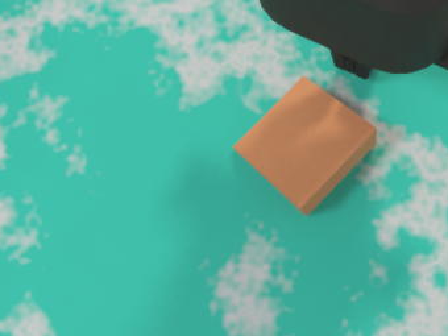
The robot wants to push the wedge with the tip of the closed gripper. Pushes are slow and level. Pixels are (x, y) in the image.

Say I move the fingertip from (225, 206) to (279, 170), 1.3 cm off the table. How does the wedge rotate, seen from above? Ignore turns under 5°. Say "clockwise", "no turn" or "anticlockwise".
no turn
